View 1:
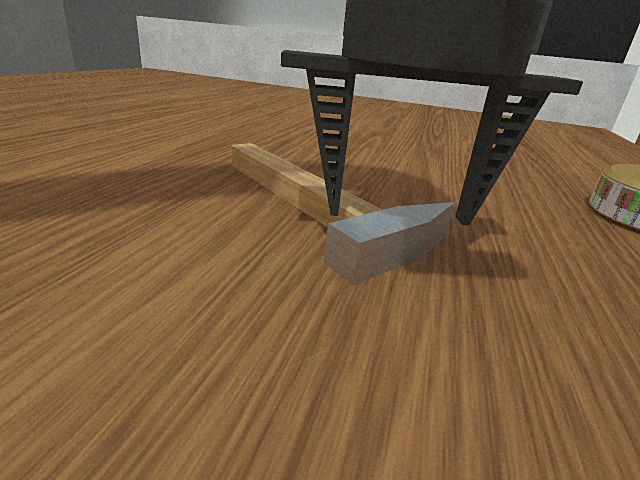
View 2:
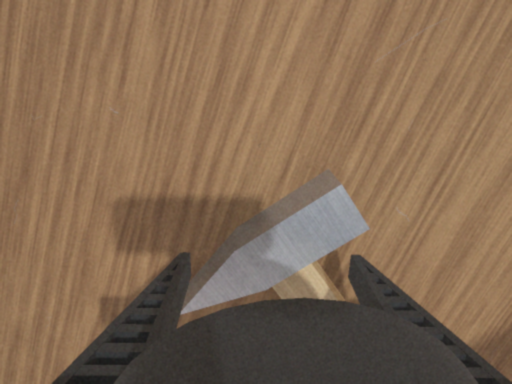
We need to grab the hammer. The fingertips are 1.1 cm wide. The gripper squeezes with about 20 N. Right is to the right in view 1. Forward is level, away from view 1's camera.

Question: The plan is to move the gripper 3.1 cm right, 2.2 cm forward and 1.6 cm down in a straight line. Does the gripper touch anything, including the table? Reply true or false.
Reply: true
